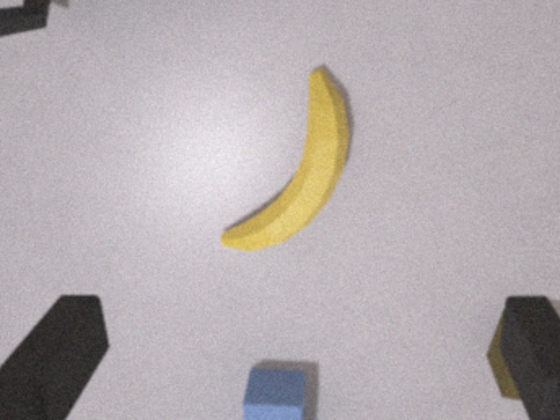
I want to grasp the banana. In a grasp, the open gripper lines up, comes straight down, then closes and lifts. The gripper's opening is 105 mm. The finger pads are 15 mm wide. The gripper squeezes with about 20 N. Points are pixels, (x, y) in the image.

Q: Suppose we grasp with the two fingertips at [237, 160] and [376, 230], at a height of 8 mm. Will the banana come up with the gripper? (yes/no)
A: yes
